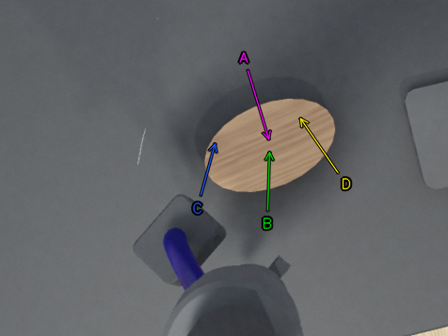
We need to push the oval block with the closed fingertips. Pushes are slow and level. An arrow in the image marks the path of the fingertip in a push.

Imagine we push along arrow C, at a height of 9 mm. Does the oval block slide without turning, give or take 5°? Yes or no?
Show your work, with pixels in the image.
The push goes from (200, 195) to (214, 144).
In the image, it goes mostly up.
The center of mass is at (269, 145).
The push's line passes left of the center of mass.
Pushing up, left of the center of mass, turns it clockwise.
Answer: No
